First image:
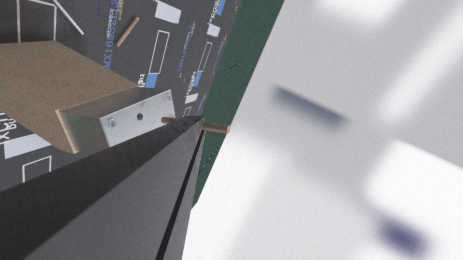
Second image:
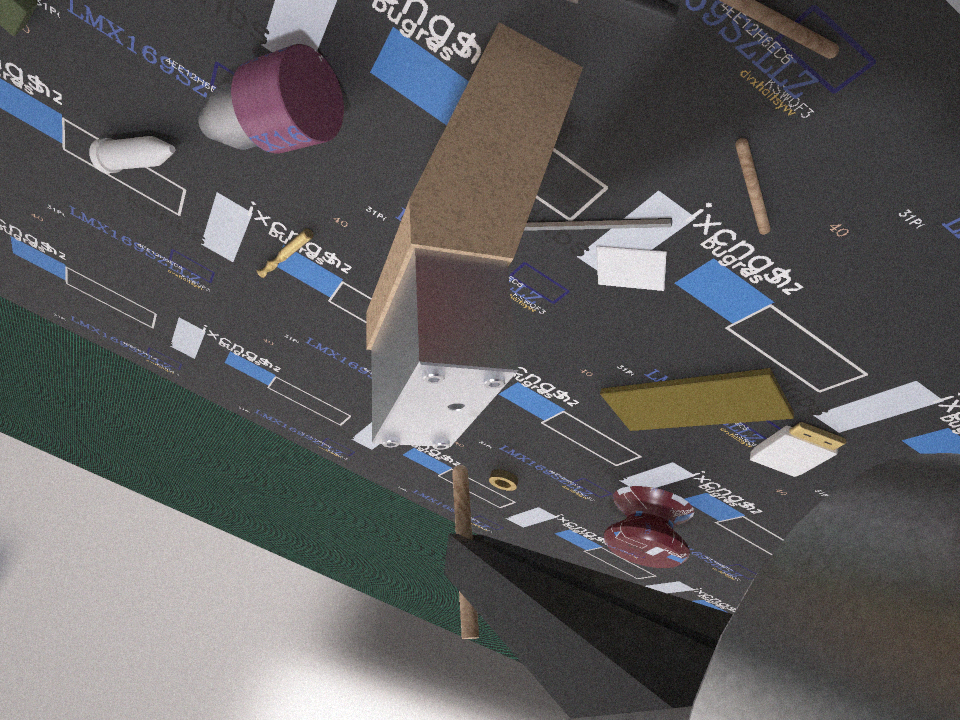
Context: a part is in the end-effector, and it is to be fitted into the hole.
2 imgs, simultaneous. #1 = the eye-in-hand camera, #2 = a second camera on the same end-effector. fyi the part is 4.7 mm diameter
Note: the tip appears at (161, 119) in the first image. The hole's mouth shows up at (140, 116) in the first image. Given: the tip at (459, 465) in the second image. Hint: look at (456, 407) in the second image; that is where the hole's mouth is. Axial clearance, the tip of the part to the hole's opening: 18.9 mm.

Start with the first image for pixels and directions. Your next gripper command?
It's lined up and straight, so guide it straight in.
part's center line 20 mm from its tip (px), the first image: (187, 123)
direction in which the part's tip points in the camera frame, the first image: [-0.92, -0.13, 0.36]
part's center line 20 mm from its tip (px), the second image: (463, 532)
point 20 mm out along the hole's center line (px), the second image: (460, 468)
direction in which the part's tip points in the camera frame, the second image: [-0.07, -0.90, 0.43]
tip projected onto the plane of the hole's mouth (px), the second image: (456, 407)
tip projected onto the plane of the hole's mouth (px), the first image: (140, 116)
